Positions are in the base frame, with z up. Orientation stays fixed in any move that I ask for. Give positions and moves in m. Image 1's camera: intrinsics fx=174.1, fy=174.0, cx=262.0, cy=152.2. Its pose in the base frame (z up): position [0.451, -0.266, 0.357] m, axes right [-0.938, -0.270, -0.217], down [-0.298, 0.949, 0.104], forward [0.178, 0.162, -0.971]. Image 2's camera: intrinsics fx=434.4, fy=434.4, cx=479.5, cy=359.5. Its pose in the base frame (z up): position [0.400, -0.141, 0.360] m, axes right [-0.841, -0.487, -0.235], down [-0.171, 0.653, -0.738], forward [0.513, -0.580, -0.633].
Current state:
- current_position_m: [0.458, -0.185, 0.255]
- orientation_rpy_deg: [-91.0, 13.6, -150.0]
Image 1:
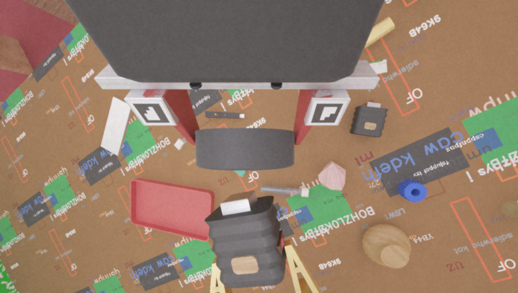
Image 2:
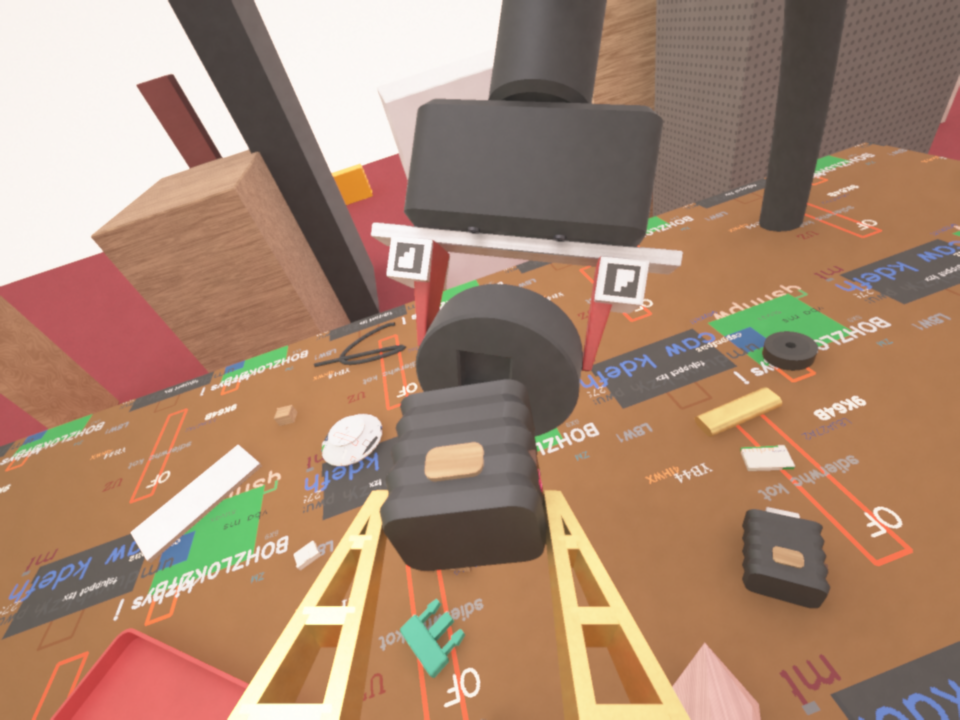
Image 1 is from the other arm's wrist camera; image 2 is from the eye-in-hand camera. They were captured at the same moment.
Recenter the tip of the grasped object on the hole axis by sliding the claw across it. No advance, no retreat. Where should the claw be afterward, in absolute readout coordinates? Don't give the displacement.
[0.458, -0.185, 0.251]
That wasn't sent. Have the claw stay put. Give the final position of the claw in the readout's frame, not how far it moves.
[0.458, -0.185, 0.255]
